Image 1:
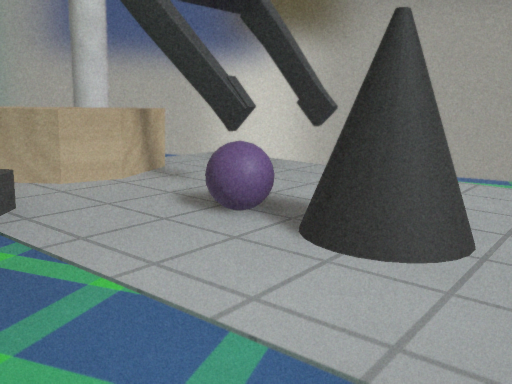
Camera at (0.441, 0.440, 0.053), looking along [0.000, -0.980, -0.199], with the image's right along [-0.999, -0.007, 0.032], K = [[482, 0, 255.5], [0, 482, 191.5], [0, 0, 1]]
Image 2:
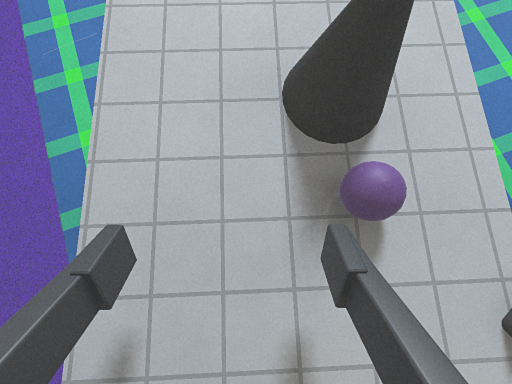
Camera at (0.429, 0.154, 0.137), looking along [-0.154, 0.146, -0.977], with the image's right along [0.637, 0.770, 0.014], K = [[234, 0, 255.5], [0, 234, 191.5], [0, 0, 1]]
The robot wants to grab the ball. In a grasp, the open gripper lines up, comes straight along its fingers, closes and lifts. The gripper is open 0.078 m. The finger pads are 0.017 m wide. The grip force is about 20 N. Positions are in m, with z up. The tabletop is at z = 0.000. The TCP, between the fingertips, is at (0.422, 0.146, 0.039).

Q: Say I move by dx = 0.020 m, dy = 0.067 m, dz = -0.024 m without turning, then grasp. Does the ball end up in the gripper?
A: Yes

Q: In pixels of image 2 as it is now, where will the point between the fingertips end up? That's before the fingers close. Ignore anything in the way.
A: (354, 190)

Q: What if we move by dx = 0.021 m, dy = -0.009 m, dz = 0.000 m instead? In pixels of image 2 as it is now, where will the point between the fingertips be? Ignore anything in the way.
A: (241, 300)

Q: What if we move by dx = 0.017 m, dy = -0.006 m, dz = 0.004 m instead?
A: (243, 288)
